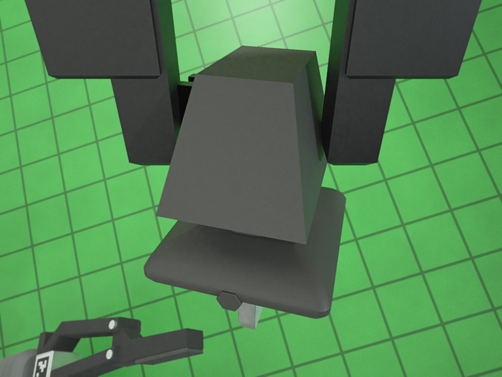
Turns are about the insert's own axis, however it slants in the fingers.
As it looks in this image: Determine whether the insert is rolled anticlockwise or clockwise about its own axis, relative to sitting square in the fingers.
Clockwise

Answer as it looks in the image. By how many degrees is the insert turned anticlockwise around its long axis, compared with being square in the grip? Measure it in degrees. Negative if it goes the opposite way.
-16
